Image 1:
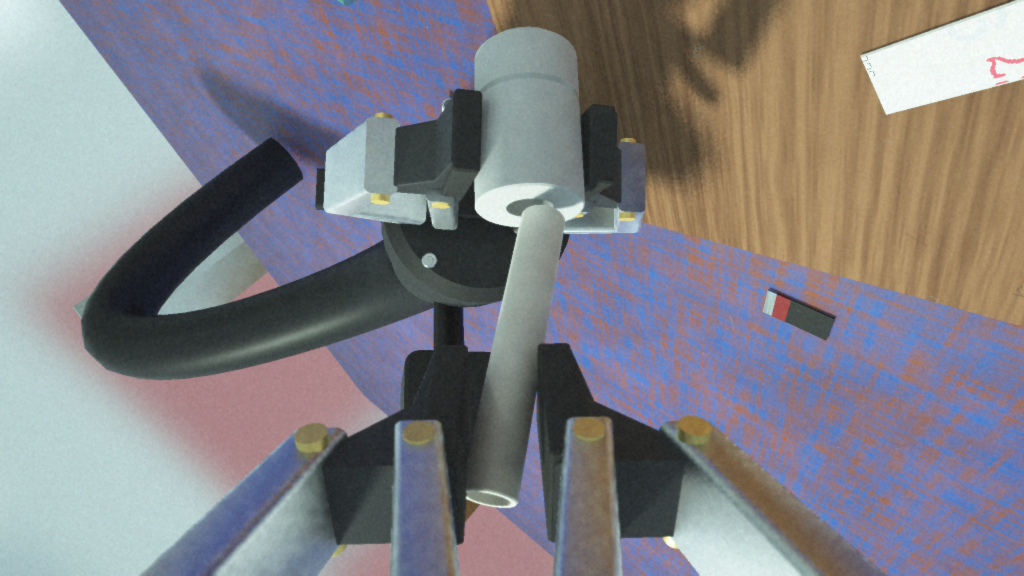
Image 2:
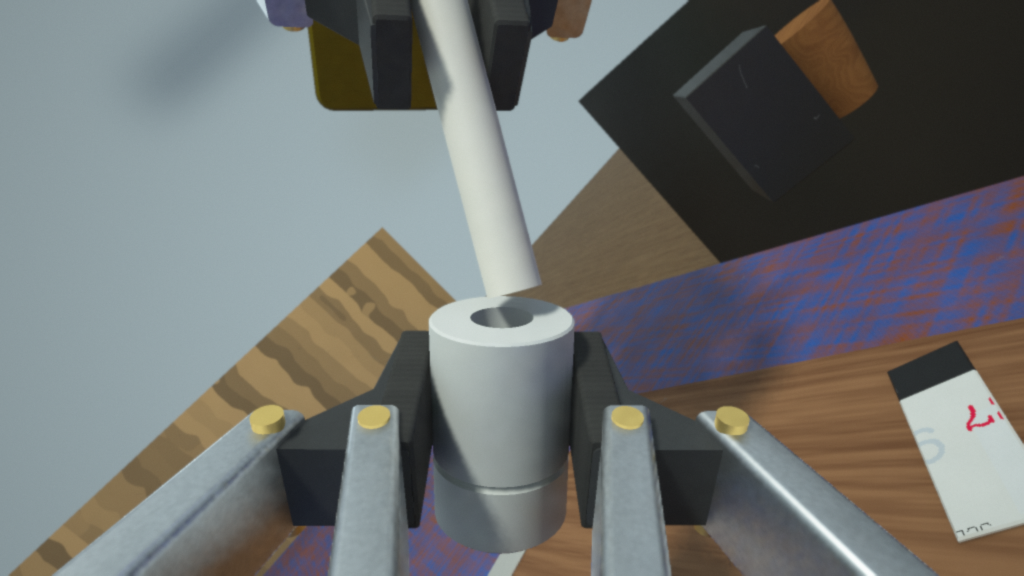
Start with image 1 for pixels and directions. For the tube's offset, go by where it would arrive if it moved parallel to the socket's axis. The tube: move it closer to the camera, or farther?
Farther

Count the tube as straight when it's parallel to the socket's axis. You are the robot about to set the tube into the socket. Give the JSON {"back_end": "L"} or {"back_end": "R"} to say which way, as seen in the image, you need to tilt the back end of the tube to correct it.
{"back_end": "R"}

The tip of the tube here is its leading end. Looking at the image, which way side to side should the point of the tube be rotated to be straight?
Left

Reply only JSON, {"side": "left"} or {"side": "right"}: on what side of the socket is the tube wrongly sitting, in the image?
{"side": "right"}

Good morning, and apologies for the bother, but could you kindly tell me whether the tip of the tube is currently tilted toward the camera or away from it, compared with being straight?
Away

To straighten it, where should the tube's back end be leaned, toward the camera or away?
It should be leaned away from the camera.

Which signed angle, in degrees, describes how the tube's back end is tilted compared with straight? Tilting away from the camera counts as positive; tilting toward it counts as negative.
-19°
